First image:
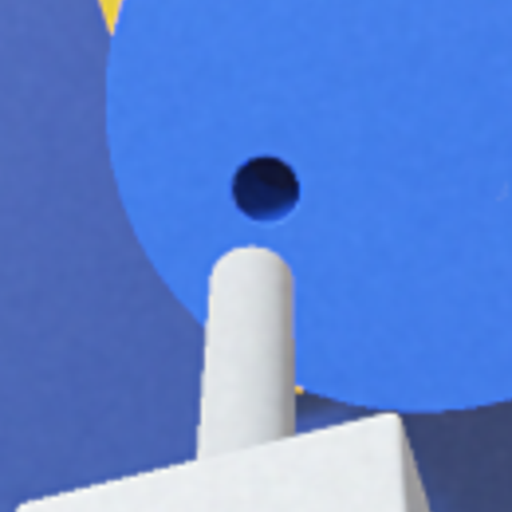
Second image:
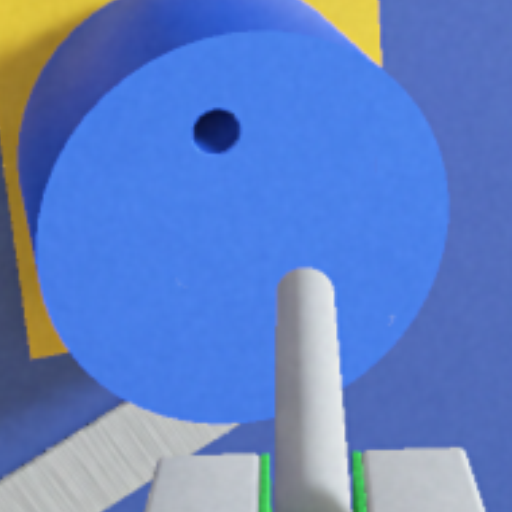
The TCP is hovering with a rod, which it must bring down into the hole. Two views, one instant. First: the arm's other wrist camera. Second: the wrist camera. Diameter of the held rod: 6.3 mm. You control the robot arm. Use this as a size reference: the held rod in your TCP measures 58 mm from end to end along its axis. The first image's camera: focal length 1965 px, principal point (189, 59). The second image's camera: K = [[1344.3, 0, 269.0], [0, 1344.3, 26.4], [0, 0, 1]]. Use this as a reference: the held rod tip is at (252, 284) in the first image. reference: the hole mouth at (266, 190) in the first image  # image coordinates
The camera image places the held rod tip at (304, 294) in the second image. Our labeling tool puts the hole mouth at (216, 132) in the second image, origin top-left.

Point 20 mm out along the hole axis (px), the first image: (248, 229)
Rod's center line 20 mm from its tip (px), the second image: (308, 392)
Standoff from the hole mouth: 45.4 mm
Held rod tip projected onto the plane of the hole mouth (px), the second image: (216, 150)
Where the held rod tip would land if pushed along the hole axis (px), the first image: (291, 184)
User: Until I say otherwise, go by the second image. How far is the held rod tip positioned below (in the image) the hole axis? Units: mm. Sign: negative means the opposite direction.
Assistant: 2.6
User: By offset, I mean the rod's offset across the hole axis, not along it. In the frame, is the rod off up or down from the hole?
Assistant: down
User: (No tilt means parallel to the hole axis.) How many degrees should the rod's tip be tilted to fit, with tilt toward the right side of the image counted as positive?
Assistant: -15°
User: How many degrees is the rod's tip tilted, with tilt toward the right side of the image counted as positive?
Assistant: 15°
